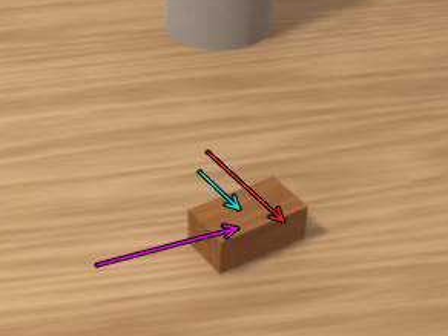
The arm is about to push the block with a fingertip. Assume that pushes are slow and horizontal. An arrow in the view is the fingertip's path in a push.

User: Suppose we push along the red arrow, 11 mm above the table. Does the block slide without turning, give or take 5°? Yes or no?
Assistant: No
